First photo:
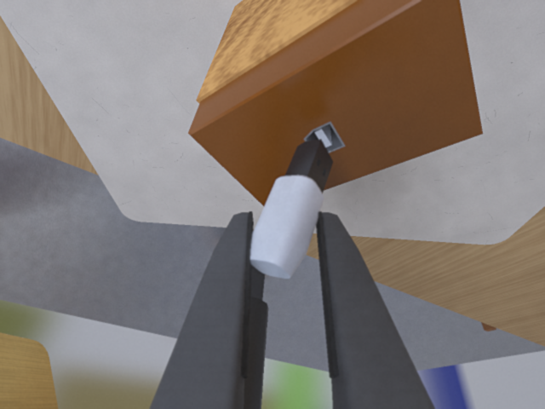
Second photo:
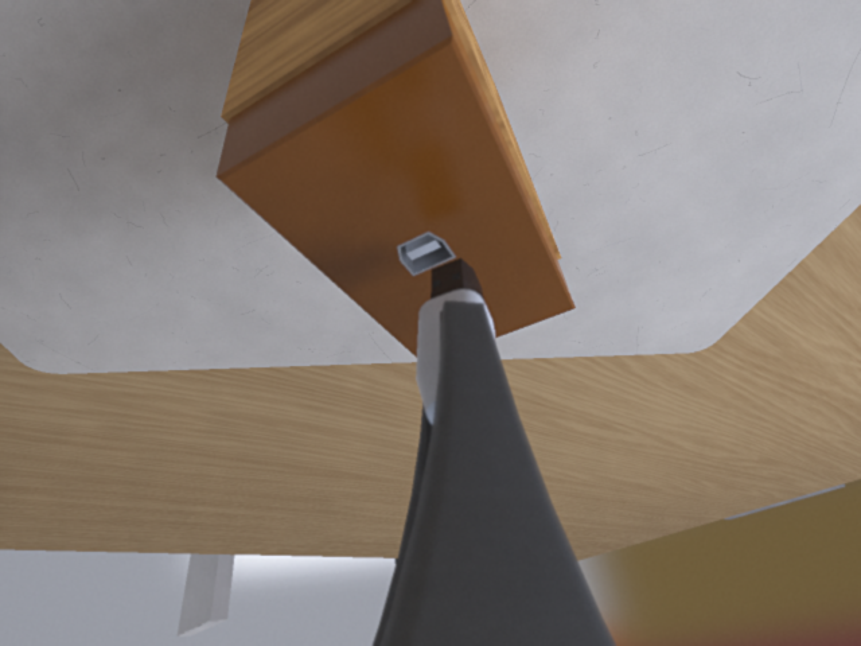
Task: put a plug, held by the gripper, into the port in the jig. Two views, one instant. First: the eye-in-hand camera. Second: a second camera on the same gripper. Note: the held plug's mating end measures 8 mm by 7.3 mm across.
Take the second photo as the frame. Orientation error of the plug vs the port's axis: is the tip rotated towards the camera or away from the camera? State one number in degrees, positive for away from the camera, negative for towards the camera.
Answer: 18
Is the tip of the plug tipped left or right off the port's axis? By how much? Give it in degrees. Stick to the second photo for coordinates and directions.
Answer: 5° right
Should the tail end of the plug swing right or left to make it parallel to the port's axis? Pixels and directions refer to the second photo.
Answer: right
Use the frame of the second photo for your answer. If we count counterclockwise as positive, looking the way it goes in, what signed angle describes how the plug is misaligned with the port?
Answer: -4°
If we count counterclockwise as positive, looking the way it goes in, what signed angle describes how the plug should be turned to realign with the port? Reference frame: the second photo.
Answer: 4°
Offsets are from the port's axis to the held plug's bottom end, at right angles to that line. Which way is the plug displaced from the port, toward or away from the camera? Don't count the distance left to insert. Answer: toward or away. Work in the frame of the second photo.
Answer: toward
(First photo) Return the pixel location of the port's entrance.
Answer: x=323, y=140
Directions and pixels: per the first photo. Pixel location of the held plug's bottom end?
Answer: x=314, y=151
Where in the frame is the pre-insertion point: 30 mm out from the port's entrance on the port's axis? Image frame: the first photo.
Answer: x=327, y=228
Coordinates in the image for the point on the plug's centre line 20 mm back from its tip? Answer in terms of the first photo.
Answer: x=289, y=217
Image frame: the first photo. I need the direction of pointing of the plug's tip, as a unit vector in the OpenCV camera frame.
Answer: [0.35, -0.81, 0.47]
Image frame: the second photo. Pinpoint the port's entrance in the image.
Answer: x=423, y=253
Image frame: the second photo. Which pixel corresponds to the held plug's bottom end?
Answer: x=453, y=279
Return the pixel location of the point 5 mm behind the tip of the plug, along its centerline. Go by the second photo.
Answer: x=454, y=294
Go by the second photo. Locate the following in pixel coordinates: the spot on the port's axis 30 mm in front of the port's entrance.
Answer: x=444, y=390
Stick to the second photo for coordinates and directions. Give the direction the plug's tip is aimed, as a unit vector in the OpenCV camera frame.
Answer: [0.01, -0.60, 0.80]
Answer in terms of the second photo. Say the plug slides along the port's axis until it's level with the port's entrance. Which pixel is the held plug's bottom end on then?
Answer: x=446, y=241
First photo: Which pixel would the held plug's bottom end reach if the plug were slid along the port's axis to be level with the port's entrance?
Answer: x=314, y=128
